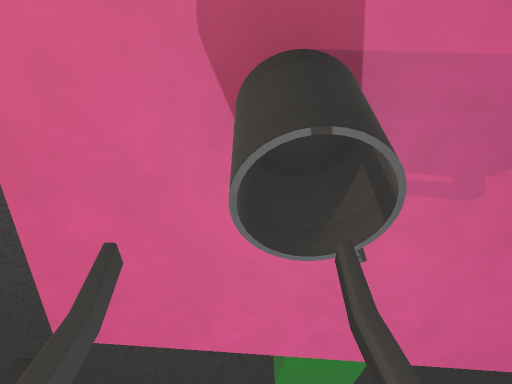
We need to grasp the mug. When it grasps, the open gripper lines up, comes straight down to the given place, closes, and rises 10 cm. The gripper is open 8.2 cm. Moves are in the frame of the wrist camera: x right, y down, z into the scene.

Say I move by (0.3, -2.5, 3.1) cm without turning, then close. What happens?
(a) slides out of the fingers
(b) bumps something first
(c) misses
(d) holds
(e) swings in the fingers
d

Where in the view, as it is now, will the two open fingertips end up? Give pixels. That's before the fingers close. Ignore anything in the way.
(151, 189) and (329, 187)

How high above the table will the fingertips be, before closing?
8.1 cm
